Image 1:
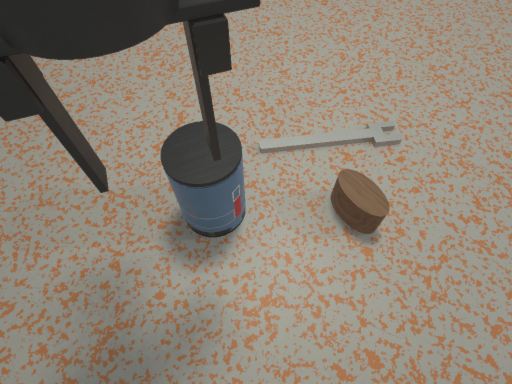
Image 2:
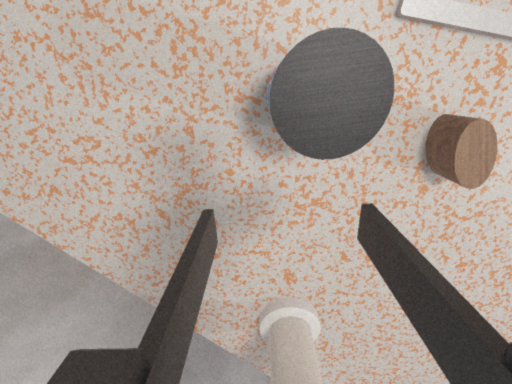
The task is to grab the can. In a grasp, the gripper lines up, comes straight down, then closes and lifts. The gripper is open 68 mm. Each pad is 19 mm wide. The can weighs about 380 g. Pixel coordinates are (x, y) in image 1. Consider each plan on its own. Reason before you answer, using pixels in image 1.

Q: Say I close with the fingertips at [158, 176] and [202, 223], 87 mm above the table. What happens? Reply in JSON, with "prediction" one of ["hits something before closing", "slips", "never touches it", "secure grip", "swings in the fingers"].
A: Way in: a finger hits the can at [160, 155].
Answer: {"prediction": "hits something before closing"}

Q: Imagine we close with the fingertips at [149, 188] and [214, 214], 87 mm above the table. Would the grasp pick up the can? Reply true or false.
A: Way in: clear.
The fingers overlap it by 23 mm from their tips.
They meet a corner or a slope.
That's too steep for friction to hold.
Answer: false
